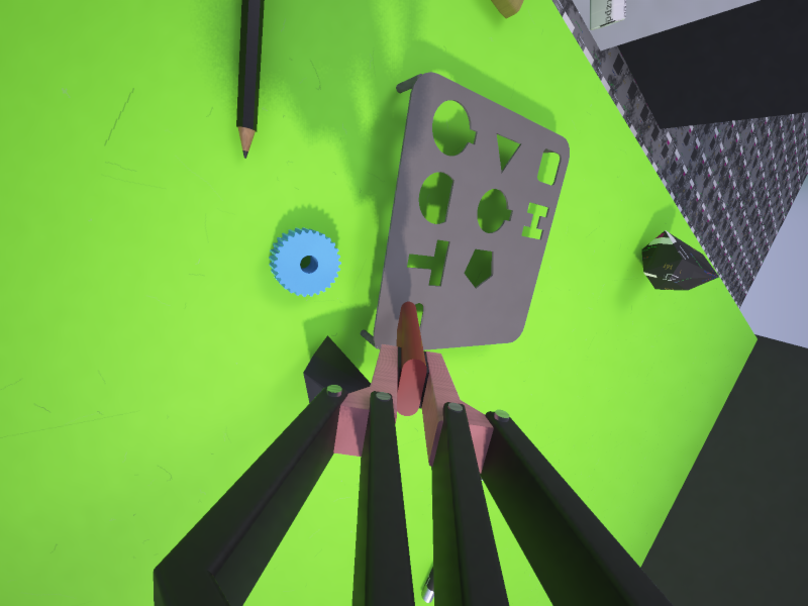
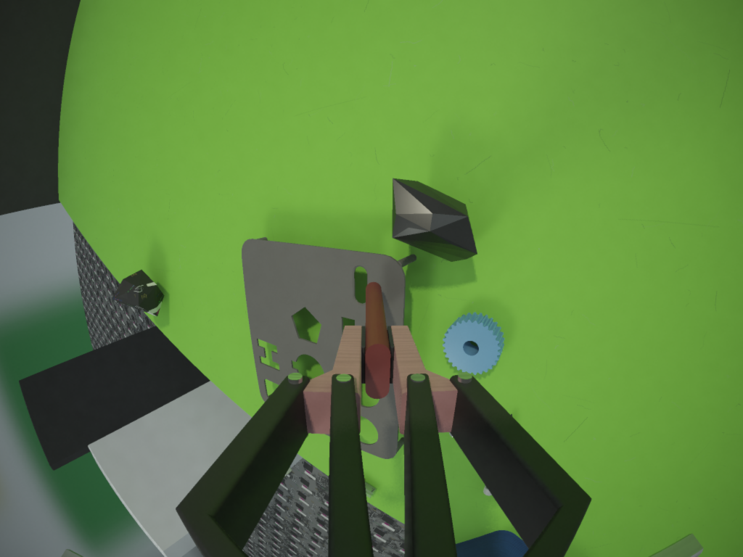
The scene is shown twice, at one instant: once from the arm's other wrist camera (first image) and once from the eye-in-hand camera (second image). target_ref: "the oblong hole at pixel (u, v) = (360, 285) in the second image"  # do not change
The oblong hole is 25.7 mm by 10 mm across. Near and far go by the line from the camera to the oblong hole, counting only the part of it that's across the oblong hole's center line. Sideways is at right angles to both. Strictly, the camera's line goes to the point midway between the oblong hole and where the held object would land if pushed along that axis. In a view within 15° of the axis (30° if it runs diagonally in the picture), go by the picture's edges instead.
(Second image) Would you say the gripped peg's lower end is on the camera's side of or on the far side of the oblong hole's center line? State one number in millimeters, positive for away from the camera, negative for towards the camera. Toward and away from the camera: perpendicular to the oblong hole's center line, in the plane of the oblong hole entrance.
-11
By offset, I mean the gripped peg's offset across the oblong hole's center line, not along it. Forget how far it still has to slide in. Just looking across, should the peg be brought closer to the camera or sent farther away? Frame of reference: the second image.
farther away
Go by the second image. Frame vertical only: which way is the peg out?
Toward the bottom
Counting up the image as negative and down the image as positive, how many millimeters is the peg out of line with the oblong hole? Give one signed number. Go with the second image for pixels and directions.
+13 mm
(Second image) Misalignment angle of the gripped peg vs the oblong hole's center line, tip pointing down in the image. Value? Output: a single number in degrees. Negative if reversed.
-16
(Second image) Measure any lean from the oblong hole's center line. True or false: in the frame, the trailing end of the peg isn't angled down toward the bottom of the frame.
False
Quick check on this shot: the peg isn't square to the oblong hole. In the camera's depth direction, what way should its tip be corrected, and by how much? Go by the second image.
Toward the camera, 27°
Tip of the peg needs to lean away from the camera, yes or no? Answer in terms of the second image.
No
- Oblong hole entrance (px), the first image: (416, 321)
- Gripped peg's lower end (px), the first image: (406, 320)
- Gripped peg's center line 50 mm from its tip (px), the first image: (408, 352)
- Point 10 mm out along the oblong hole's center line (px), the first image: (424, 326)
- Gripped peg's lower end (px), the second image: (373, 301)
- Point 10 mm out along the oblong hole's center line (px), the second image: (351, 289)
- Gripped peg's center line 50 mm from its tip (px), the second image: (375, 335)
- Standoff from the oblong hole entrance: 11 mm
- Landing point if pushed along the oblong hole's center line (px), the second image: (381, 296)
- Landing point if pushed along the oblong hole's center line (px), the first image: (397, 315)
